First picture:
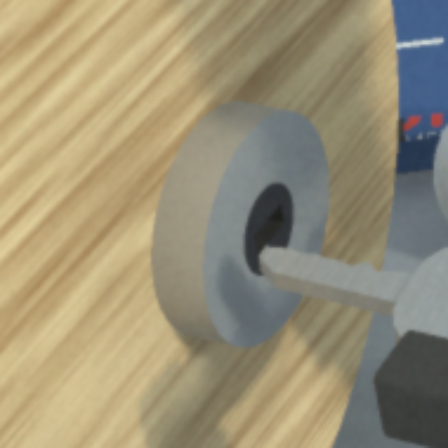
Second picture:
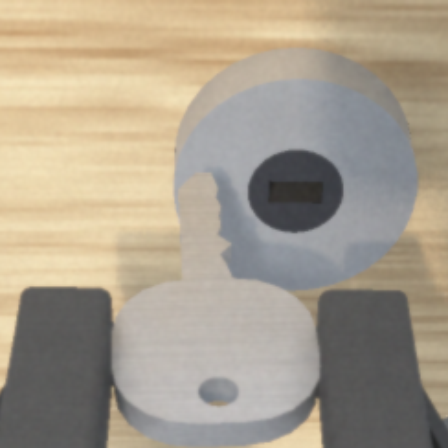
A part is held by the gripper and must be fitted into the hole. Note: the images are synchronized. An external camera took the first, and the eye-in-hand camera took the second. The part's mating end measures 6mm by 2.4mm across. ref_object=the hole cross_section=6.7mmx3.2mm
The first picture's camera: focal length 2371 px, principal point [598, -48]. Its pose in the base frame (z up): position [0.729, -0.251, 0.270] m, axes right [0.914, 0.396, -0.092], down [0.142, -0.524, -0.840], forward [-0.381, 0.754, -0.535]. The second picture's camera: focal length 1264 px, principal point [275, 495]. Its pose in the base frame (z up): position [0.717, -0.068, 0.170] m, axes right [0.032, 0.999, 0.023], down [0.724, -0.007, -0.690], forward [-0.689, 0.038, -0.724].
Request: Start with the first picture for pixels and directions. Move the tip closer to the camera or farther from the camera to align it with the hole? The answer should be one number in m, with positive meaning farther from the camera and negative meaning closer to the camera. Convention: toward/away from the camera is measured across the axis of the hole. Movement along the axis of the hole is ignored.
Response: 0.0122
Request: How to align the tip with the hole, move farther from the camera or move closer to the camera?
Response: Farther
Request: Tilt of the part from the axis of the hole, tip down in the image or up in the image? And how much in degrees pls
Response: 1° up
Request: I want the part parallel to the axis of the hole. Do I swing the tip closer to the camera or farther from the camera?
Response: Farther
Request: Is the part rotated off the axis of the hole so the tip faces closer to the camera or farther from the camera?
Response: Closer
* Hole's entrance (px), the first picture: [269, 229]
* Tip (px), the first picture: [263, 258]
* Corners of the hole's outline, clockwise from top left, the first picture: [280, 203], [284, 222], [257, 255], [253, 235]
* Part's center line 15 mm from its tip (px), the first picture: [375, 286]
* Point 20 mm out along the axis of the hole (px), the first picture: [408, 259]
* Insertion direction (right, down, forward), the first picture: [-0.91, -0.14, 0.38]
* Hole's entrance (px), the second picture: [295, 192]
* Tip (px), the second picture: [203, 181]
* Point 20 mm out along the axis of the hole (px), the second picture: [303, 290]
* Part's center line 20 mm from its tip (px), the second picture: [211, 295]
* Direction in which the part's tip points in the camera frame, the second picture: [-0.08, -0.77, 0.63]
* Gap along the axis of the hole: 0.0069 m
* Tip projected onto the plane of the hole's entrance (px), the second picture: [203, 149]
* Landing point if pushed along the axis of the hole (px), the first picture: [214, 248]
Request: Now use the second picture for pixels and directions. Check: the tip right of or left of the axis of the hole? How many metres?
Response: 0.0111 m left
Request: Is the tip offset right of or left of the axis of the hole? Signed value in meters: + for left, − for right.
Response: 0.0111
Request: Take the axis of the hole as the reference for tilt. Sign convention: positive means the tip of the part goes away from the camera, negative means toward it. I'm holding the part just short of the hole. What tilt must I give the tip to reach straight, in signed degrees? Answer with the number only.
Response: 4
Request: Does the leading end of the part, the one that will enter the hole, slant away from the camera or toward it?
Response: toward
